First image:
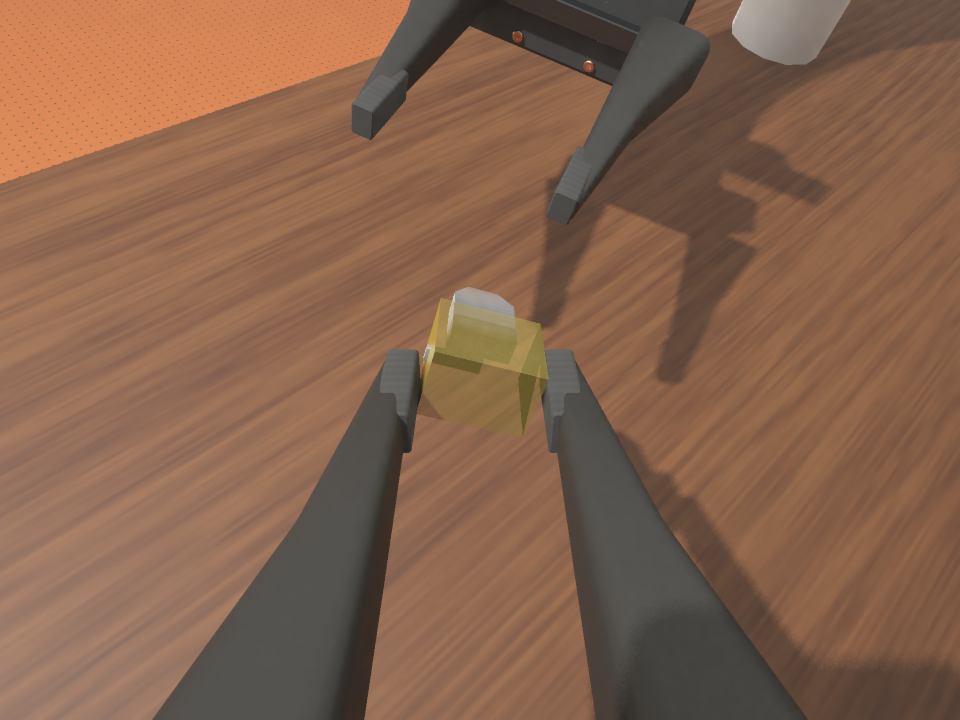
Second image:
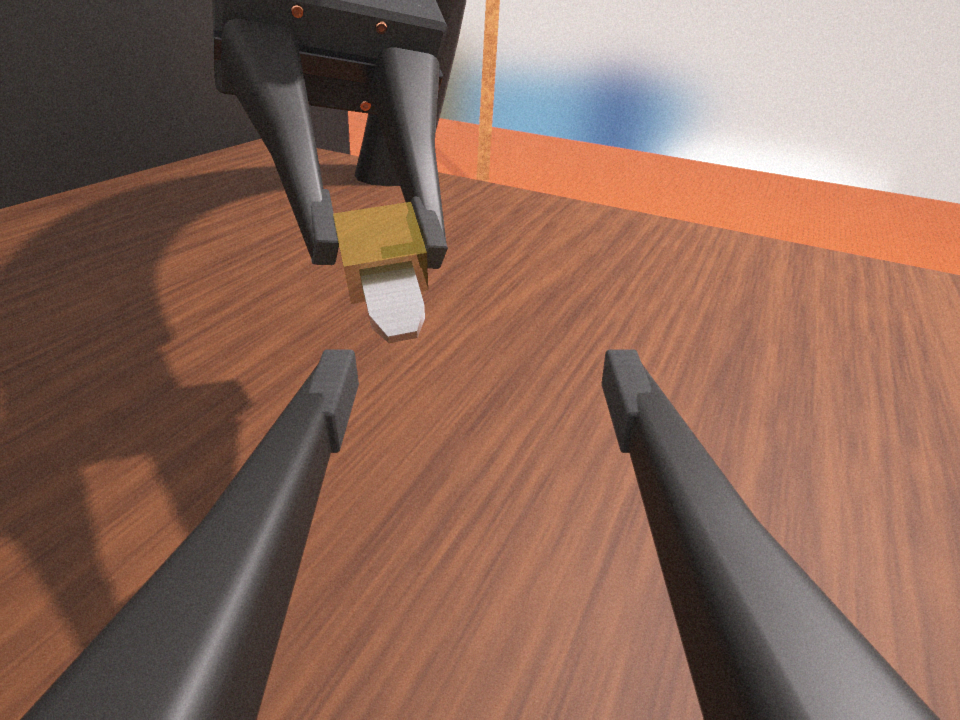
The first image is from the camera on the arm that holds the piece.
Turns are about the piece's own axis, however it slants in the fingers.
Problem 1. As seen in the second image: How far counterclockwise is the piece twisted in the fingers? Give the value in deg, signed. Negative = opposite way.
17
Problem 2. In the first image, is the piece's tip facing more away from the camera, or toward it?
away
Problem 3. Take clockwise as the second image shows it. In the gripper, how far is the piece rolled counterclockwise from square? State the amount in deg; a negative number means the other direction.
17
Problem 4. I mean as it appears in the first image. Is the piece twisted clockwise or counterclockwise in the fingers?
clockwise
